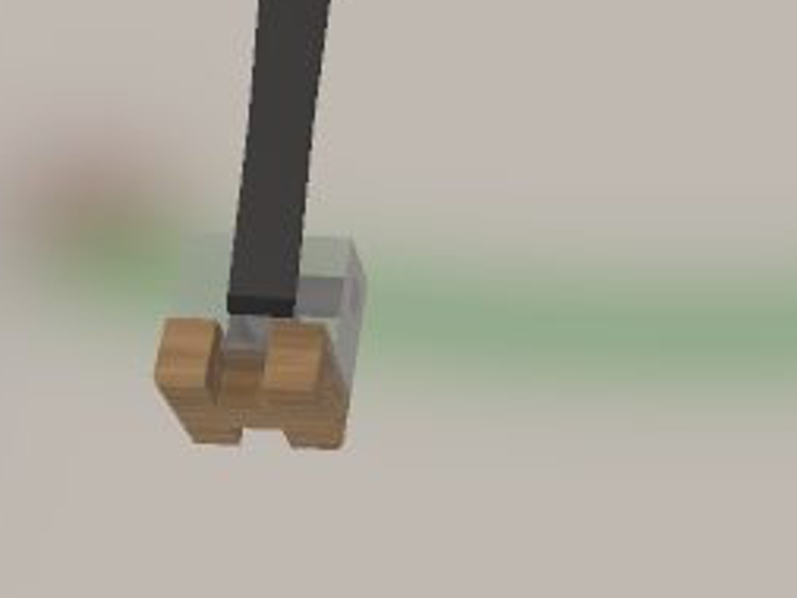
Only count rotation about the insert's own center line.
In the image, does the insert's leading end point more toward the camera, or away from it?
toward

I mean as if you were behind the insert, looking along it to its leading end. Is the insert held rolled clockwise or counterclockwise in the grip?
clockwise
